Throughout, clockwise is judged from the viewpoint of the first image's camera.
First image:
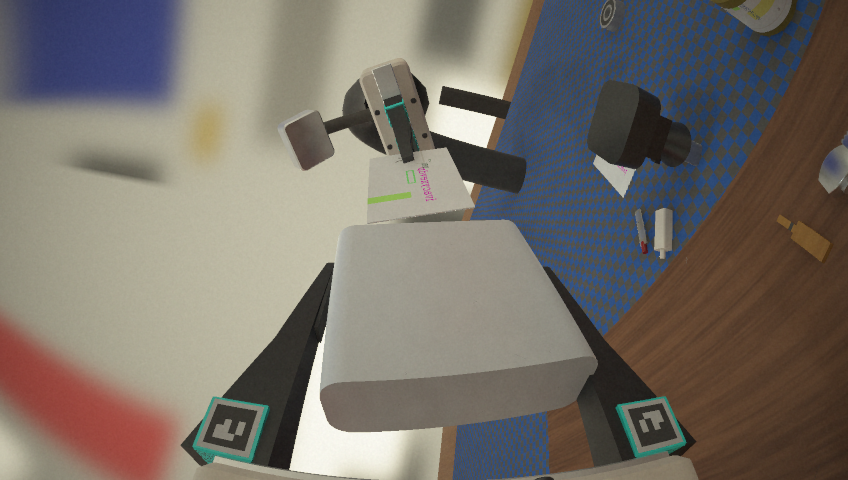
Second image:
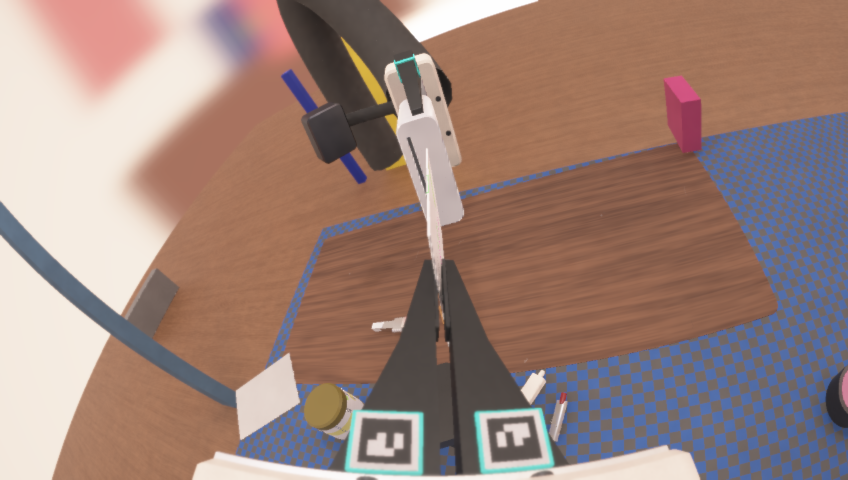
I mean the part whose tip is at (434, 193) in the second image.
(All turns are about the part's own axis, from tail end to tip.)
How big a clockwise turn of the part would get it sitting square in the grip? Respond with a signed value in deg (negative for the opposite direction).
-11
